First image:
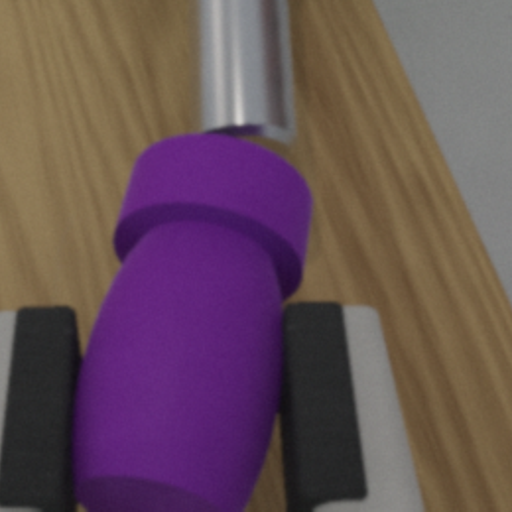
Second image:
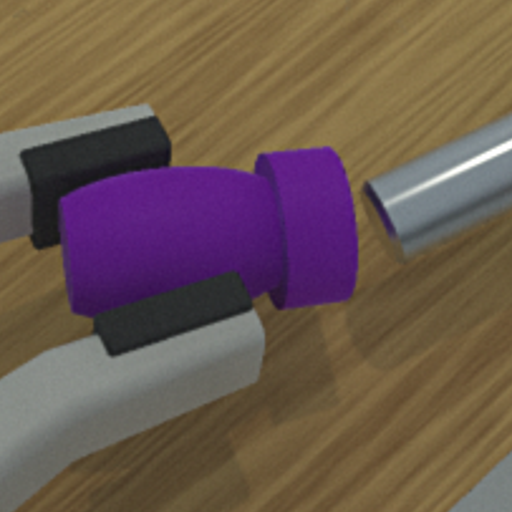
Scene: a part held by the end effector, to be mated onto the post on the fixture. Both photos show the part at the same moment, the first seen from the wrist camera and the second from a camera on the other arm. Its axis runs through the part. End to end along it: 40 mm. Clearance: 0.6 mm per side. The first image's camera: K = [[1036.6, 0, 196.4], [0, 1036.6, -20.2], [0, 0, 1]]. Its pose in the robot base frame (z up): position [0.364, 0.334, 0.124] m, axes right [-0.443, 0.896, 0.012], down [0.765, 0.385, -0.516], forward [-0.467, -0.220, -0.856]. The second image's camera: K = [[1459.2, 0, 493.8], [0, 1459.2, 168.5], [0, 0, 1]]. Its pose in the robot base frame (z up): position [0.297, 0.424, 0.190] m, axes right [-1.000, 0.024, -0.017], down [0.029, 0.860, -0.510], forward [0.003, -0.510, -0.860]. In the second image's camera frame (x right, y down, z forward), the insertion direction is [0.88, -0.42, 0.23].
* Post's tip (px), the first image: (244, 153)
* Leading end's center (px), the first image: (221, 190)
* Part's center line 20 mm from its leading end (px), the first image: (190, 333)
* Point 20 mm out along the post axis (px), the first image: (251, 308)
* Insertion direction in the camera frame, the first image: [-0.02, -0.86, 0.52]
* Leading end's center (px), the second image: (337, 223)
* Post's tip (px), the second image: (377, 226)
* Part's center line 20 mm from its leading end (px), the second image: (204, 239)
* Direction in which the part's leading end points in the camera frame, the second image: [0.93, -0.10, 0.34]
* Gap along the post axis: 5 mm
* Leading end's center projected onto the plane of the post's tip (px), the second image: (368, 208)
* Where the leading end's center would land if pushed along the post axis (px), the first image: (220, 152)

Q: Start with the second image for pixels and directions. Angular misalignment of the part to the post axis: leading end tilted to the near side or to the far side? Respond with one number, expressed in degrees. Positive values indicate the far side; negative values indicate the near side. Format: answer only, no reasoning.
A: 8

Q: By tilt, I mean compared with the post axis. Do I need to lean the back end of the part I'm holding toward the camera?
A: No.

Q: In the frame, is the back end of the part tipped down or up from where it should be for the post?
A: up

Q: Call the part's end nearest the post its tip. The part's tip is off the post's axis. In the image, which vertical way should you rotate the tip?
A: Up

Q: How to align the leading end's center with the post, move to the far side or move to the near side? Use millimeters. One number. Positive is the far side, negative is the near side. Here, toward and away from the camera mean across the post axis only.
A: -1

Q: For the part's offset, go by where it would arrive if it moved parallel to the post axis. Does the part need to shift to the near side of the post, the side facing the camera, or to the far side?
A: near
